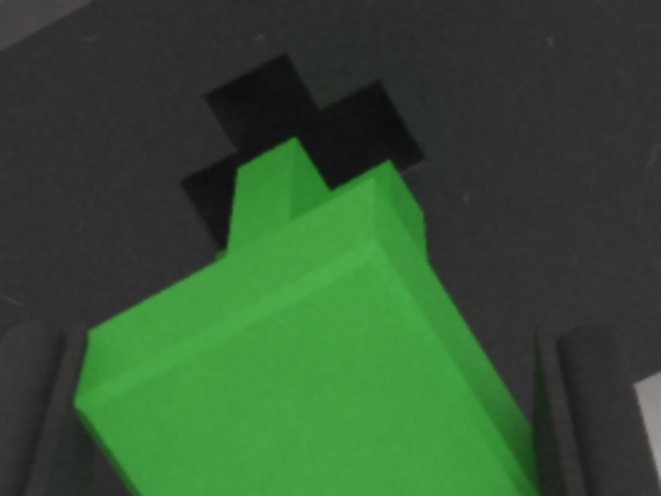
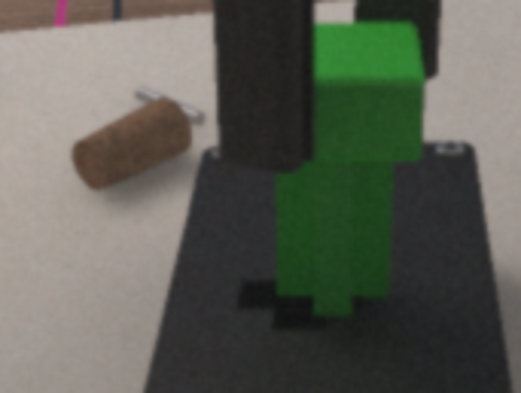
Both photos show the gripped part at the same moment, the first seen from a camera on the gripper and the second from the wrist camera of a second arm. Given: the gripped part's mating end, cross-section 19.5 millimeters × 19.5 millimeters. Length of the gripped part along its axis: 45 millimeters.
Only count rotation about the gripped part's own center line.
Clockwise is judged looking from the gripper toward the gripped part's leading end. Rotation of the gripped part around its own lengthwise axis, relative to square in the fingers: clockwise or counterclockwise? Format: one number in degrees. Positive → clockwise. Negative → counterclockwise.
-31

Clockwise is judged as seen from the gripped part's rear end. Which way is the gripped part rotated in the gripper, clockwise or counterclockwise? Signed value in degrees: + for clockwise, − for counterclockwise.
-31

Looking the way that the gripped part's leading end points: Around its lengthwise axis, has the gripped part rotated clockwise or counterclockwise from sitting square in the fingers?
counterclockwise
